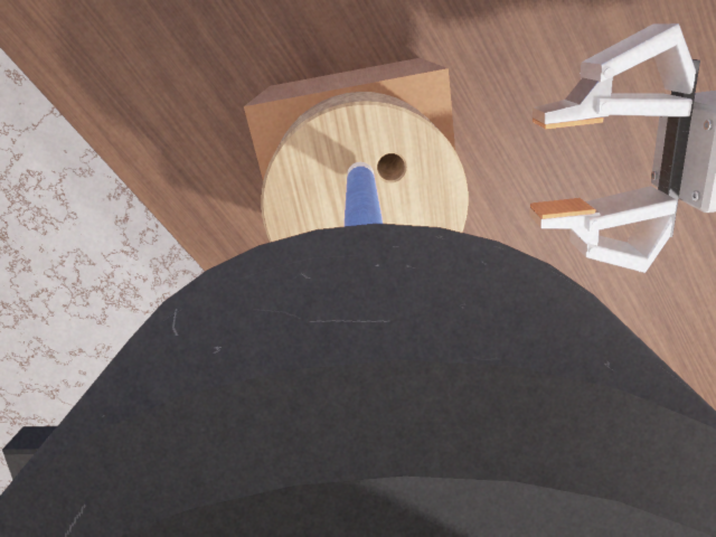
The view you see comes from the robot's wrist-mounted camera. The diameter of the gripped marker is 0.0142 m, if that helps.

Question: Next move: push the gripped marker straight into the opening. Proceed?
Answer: Not yet. Tilt the gripped marker's back end 4° down in the image, pivoting on its leading end. Shift the gripped marker 17 mm right and 2 mm up in the image. Then guide it straight in.
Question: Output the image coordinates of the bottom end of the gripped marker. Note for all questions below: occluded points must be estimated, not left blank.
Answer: x=360, y=175
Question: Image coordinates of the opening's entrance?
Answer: x=391, y=167
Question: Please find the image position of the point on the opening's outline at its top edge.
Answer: x=391, y=153
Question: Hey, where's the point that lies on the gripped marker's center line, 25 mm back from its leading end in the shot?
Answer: x=361, y=185
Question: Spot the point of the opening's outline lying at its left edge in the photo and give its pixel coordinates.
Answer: x=377, y=167
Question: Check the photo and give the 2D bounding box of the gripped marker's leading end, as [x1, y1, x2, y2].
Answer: [349, 163, 371, 186]
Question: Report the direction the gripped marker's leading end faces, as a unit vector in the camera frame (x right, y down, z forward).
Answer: [-0.01, -0.37, 0.93]
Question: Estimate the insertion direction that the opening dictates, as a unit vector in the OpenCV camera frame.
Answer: [-0.03, -0.43, 0.90]
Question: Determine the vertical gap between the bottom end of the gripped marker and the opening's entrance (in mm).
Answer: 8
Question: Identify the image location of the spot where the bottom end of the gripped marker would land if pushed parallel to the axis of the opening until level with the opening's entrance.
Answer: x=360, y=171
